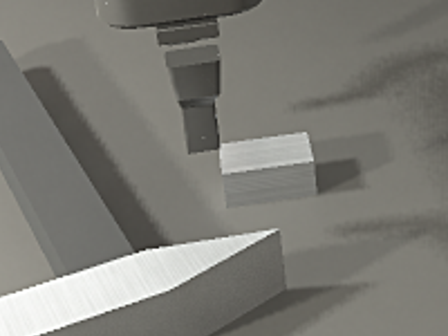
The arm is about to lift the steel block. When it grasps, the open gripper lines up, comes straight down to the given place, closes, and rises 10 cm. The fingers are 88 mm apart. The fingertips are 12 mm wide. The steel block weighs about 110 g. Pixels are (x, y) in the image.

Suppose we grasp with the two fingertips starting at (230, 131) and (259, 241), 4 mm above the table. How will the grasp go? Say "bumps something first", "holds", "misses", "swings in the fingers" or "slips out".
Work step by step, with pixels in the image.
Way in: clear.
The fingers overlap it by 13 mm from their tips.
Width at the pads: 24 mm
Once gripped, the pads press on it head-on.
Weight: about 110 g
Center of mass: (267, 169), 10 mm horizontally from the middle of where it's gripped
The pads can hold that.
Answer: holds
